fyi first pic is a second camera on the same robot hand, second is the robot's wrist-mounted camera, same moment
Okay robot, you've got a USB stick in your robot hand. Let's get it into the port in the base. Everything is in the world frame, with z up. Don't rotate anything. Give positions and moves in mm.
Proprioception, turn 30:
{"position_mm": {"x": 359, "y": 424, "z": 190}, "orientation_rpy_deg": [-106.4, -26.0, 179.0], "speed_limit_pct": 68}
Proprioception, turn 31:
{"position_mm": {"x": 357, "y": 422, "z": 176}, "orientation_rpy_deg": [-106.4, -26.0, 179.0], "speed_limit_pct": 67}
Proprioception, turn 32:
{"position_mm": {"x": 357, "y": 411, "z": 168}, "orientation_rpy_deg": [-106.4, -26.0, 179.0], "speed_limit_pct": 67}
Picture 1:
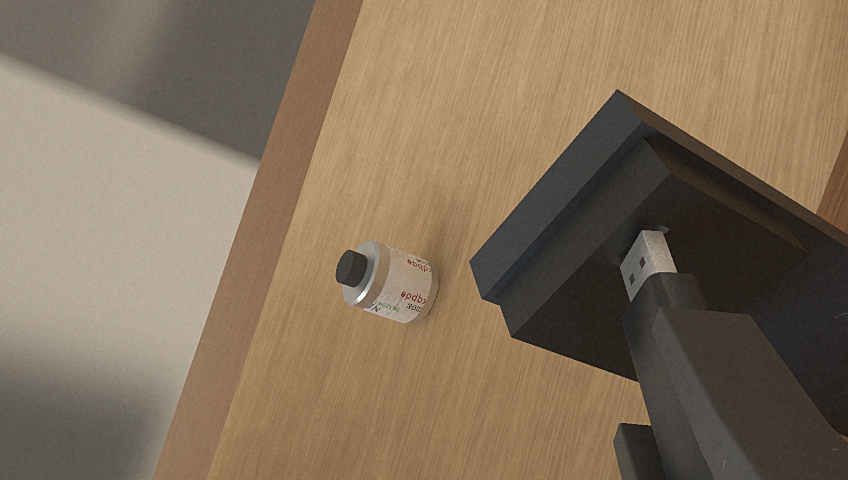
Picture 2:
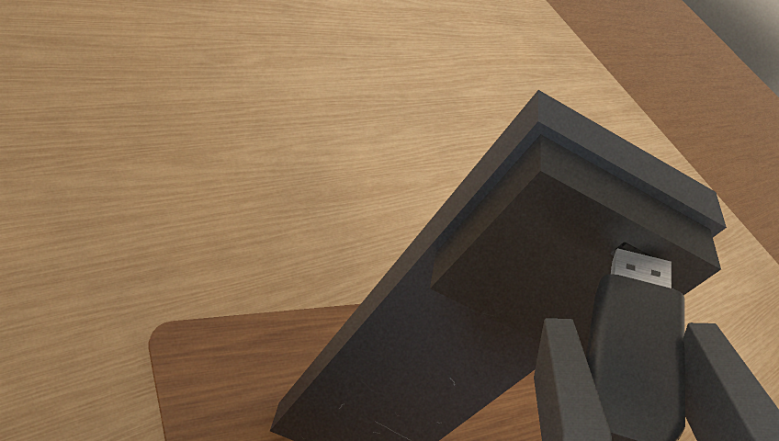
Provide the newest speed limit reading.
67%
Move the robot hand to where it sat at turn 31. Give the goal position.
{"x": 357, "y": 422, "z": 176}
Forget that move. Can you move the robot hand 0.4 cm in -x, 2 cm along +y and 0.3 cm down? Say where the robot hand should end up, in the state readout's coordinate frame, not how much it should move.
{"x": 353, "y": 431, "z": 165}
